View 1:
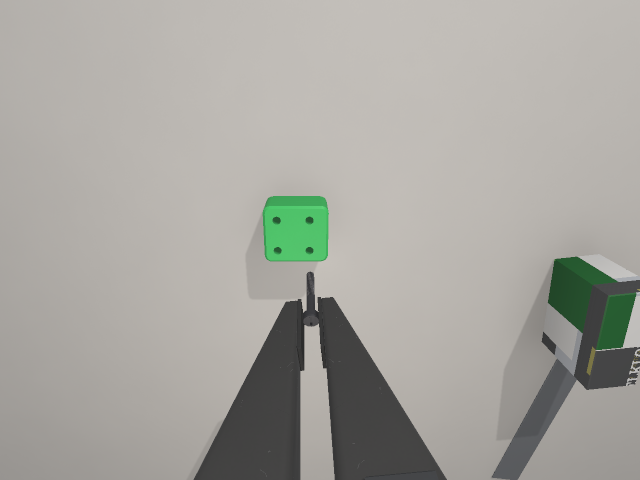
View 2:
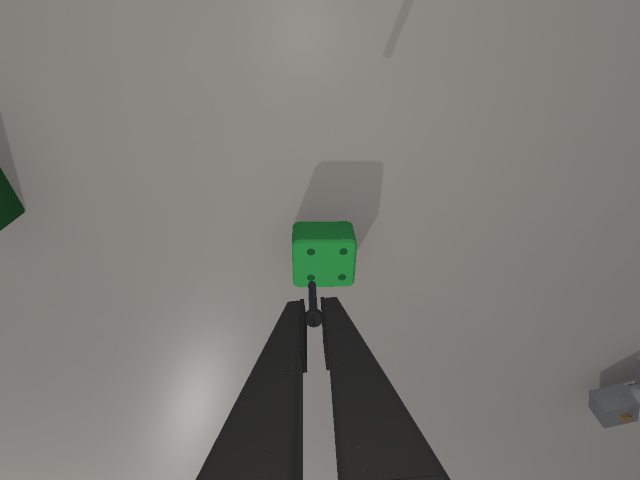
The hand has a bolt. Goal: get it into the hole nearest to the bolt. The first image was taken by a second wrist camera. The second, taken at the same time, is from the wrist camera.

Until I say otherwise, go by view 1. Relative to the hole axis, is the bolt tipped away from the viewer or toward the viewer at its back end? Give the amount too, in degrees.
11.2 degrees away

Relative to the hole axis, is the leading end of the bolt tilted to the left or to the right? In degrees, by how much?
0.4 degrees right

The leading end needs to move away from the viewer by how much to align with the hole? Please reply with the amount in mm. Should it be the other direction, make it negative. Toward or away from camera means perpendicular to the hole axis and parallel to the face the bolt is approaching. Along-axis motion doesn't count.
-0.3

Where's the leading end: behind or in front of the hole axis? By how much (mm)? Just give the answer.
0.3 mm behind

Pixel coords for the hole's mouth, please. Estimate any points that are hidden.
[309, 250]

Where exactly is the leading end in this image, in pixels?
[310, 274]

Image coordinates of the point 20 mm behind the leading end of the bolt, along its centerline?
[310, 301]

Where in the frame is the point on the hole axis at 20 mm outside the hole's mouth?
[309, 265]

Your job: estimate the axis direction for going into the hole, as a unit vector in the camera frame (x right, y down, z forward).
[-0.03, -0.38, 0.92]

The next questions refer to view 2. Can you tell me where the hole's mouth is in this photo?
[311, 252]

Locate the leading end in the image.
[311, 284]

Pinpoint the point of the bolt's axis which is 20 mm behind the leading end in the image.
[313, 304]

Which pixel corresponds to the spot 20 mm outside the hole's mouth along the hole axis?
[311, 273]

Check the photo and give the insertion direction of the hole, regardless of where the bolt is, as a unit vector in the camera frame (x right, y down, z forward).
[-0.04, -0.53, 0.84]

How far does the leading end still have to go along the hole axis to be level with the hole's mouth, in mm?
29.6 mm

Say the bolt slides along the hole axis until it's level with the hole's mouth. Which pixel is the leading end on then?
[310, 251]

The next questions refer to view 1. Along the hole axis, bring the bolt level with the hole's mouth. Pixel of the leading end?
[309, 251]
